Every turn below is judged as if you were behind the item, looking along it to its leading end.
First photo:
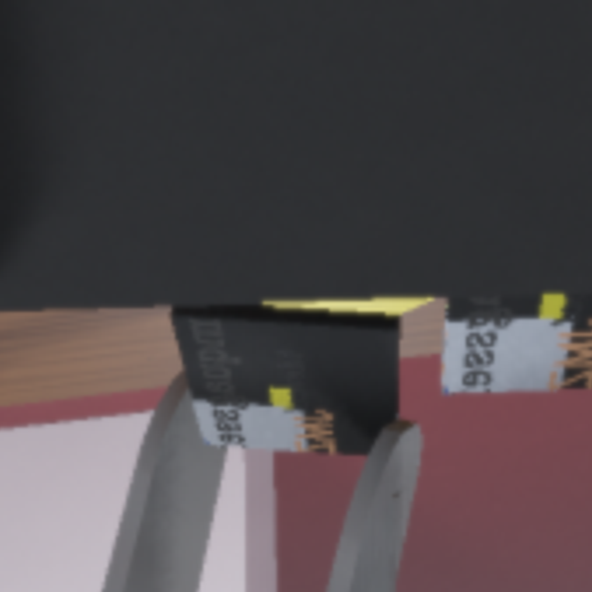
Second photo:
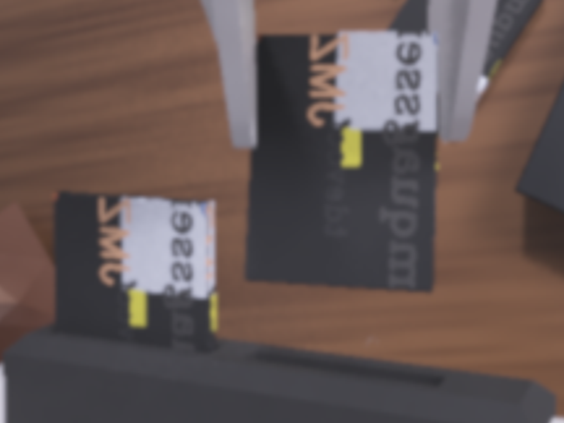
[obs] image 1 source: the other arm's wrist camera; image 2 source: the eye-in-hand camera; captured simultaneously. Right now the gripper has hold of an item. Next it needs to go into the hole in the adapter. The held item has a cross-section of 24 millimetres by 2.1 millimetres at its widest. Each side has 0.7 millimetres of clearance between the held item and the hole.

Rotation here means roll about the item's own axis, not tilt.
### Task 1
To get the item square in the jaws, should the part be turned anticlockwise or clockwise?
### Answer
anticlockwise
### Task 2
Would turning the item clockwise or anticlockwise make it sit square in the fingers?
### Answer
anticlockwise
